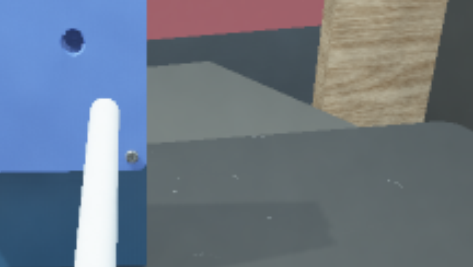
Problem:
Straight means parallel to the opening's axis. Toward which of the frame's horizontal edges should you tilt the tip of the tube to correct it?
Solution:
Toward the bottom edge
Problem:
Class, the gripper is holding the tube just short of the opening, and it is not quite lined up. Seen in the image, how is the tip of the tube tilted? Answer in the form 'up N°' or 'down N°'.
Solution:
up 4.9°
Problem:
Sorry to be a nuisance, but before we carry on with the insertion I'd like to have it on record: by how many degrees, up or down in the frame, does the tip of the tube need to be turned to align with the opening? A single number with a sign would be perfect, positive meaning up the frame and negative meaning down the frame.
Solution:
-4.9°
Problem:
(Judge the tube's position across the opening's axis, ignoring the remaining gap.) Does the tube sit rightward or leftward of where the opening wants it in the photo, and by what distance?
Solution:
Rightward, 11 mm
